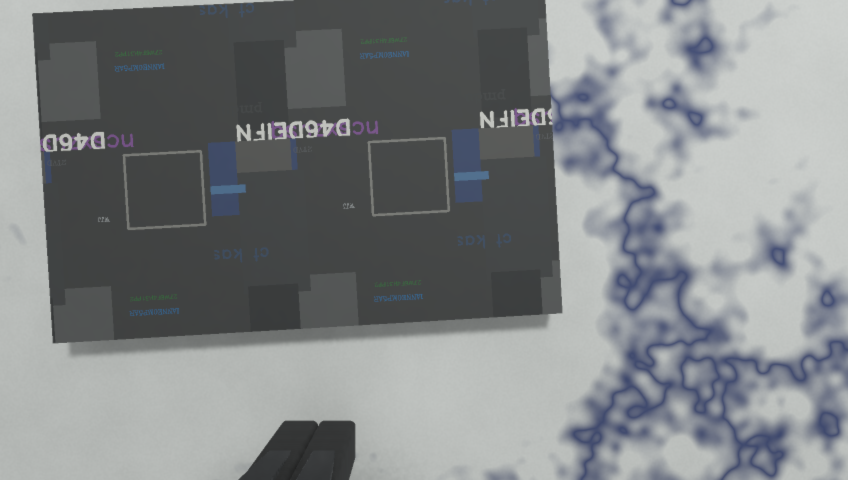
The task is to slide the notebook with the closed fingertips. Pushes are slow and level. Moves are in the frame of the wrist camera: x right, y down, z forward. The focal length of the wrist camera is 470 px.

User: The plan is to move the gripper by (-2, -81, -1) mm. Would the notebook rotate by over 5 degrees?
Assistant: No
